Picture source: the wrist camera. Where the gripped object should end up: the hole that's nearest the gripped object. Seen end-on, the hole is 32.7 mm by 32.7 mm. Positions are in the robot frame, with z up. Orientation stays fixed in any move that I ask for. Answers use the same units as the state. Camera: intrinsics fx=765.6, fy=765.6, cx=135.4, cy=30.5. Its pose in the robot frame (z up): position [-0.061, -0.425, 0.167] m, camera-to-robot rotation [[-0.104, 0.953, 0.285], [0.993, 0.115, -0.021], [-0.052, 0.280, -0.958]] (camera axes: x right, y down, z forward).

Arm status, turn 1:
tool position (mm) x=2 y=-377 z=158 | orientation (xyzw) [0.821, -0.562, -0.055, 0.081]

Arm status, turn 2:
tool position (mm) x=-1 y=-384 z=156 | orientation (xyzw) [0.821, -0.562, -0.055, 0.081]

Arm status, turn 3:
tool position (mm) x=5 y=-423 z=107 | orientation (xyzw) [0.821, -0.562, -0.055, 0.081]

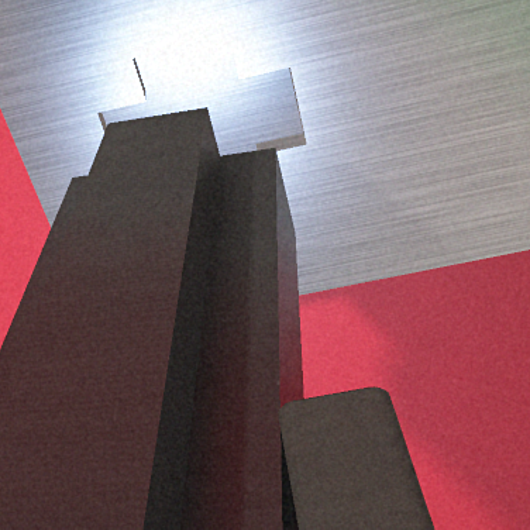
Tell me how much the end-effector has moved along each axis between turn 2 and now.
x=6 y=-39 z=-49
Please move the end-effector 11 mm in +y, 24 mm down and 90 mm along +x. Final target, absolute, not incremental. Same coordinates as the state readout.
x=95 y=-412 z=83
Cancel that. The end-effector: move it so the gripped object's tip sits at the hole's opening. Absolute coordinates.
x=-3 y=-420 z=95
